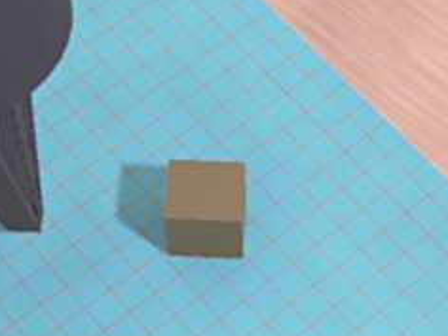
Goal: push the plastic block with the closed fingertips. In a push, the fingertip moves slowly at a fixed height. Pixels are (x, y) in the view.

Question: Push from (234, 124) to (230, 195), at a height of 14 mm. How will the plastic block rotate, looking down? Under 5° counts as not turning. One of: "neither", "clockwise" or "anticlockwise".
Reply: clockwise
